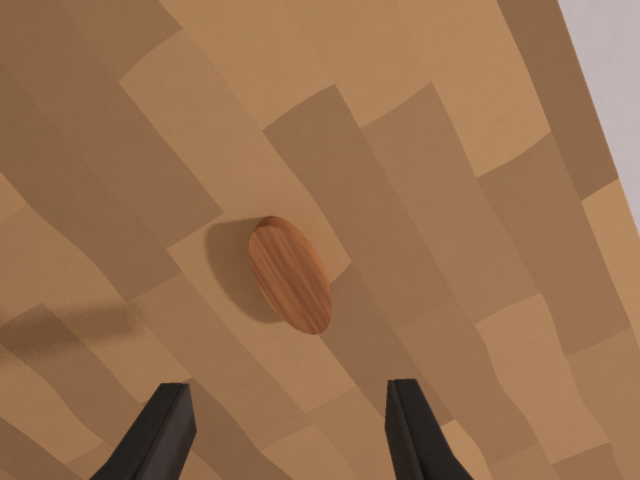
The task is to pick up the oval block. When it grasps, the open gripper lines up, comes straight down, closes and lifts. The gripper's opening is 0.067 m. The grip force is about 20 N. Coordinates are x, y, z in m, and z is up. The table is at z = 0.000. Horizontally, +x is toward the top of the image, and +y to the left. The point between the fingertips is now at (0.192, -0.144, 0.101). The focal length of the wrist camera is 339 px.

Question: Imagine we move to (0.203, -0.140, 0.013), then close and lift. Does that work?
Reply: Yes.

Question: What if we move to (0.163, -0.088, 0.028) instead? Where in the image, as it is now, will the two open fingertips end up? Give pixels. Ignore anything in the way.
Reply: (144, 347) and (260, 345)

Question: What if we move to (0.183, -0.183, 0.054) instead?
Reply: (308, 345) and (444, 342)

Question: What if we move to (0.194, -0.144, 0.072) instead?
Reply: (216, 348) and (372, 346)

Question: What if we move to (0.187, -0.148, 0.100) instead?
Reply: (207, 417) and (395, 413)
